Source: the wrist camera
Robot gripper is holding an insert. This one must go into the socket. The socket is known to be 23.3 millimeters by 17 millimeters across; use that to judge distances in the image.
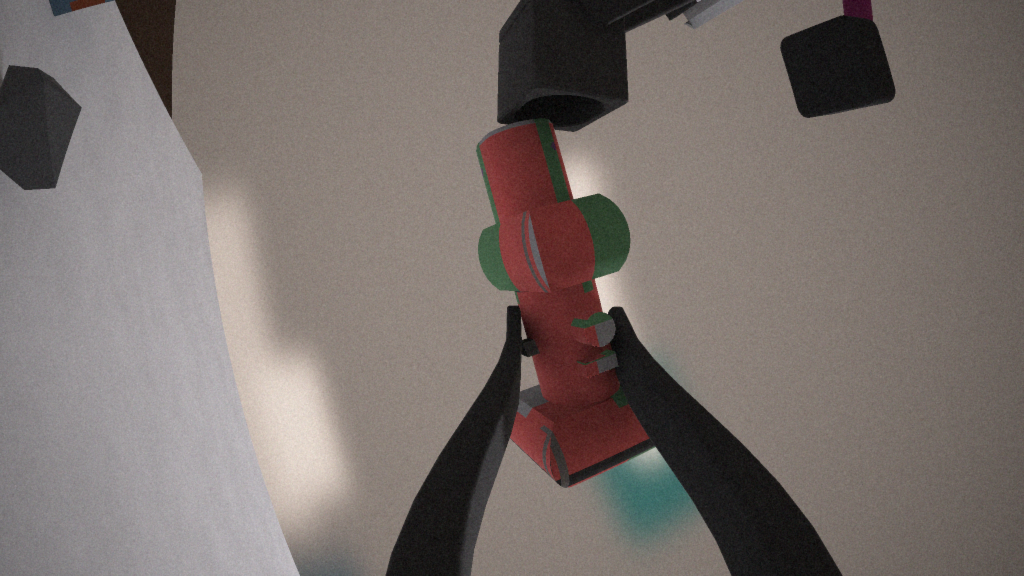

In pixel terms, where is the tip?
(512, 134)
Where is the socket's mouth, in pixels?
(558, 112)
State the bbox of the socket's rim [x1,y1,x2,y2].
[515, 95, 603, 126]
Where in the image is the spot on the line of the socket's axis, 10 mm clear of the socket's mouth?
(558, 155)
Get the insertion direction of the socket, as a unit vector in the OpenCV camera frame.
[0.02, -1.00, -0.05]
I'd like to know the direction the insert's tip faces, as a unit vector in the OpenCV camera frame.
[-0.26, -0.96, -0.09]
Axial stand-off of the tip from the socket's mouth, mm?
2.9 mm
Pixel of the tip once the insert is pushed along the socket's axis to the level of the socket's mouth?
(512, 122)
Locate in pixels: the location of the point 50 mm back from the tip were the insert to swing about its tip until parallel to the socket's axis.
(509, 345)
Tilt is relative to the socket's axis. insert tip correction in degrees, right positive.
15.8
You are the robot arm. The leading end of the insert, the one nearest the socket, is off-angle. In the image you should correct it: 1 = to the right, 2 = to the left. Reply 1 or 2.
1
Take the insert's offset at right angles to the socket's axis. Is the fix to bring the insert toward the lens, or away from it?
Toward the lens, 8.3 mm.
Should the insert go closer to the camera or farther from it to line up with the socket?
Closer
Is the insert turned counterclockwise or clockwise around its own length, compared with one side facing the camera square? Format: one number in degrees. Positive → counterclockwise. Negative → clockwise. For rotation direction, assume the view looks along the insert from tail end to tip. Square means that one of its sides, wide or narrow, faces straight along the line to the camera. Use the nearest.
-21.9
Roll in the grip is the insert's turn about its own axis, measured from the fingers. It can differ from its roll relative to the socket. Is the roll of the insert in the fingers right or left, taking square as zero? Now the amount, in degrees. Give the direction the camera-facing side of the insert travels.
right, 18.3°
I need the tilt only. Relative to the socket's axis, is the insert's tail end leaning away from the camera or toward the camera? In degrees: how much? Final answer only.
away, 3.4°
